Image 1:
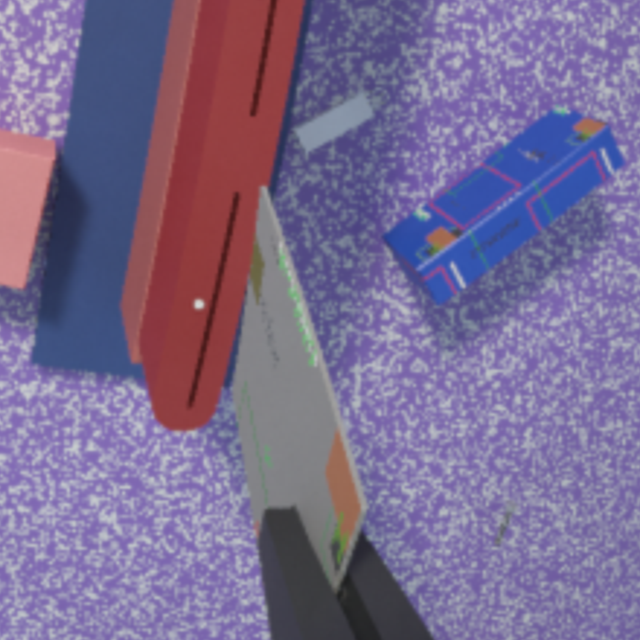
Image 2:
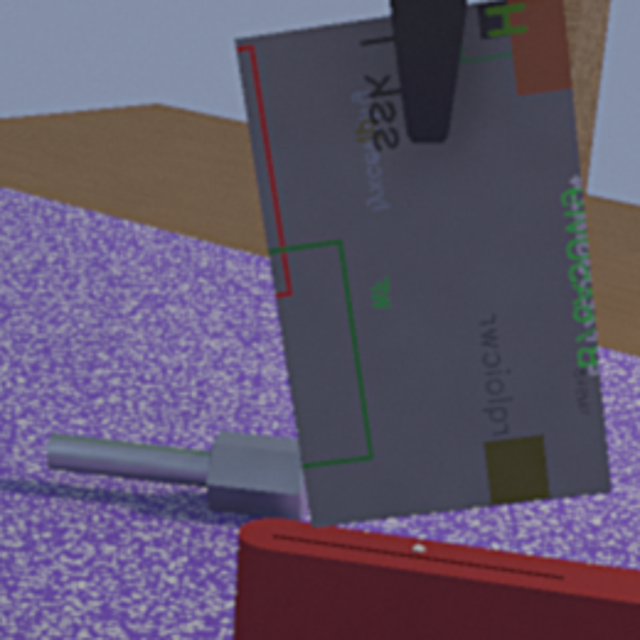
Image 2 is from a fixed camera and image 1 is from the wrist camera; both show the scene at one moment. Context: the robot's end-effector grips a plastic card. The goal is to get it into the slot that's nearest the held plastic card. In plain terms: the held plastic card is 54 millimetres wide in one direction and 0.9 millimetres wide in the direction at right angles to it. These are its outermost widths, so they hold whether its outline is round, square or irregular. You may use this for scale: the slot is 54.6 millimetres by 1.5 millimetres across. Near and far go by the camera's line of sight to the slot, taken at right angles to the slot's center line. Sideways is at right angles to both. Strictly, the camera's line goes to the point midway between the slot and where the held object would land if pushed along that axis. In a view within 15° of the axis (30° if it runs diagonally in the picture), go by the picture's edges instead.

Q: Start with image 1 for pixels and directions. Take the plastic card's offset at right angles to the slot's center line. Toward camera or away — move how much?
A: 3.7 mm away from the camera.
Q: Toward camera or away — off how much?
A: 3.7 mm toward the camera.
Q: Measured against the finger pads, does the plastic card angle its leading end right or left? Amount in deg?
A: 3.8° right
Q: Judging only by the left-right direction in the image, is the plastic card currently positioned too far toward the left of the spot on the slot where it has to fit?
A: No
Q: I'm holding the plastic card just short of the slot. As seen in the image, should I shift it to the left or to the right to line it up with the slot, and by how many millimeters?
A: To the left, 7.9 mm
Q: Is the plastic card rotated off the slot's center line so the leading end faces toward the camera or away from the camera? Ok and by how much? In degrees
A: 10.0° toward
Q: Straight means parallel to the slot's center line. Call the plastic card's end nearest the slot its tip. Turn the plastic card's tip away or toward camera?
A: away
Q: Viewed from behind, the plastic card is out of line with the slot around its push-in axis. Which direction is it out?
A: Counterclockwise
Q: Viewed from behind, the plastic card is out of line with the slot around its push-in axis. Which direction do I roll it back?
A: Clockwise
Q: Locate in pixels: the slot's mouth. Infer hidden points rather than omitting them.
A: (213, 305)
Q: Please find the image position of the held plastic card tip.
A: (248, 296)
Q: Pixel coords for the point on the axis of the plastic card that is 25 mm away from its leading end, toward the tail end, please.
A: (265, 369)
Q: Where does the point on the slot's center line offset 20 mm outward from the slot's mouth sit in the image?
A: (229, 342)
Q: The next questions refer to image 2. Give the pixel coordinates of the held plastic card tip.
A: (460, 510)
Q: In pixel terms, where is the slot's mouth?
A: (415, 556)
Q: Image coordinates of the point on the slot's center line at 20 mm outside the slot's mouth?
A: (425, 454)
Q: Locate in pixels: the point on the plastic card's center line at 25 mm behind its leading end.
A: (443, 375)
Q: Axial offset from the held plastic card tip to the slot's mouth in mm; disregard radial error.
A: 11.9 mm
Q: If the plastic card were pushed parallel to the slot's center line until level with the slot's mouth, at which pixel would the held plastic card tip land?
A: (454, 571)
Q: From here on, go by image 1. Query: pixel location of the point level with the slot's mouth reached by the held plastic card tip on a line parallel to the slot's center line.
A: (237, 277)
